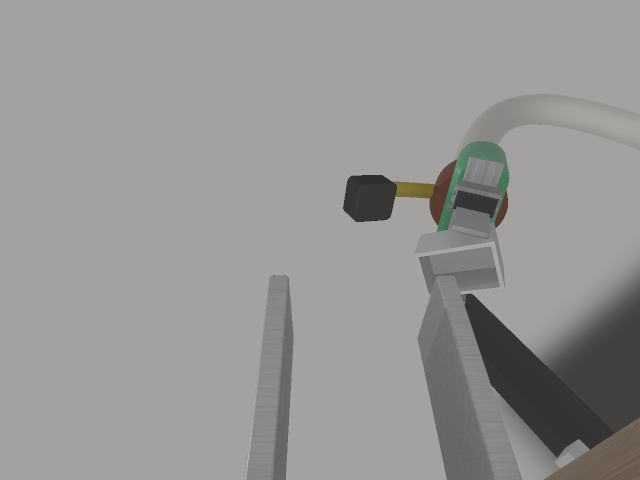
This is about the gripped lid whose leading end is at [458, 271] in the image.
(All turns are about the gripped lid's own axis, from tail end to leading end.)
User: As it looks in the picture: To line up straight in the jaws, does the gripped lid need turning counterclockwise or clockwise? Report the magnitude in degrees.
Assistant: 28° clockwise
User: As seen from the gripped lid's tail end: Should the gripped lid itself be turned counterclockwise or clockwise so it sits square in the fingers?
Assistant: counterclockwise
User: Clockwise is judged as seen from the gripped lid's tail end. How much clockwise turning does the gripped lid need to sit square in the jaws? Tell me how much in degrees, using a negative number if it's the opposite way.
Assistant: -28
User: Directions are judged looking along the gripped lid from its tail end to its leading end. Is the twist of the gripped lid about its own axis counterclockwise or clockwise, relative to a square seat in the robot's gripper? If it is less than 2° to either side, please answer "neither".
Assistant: clockwise
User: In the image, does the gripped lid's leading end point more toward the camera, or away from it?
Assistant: toward
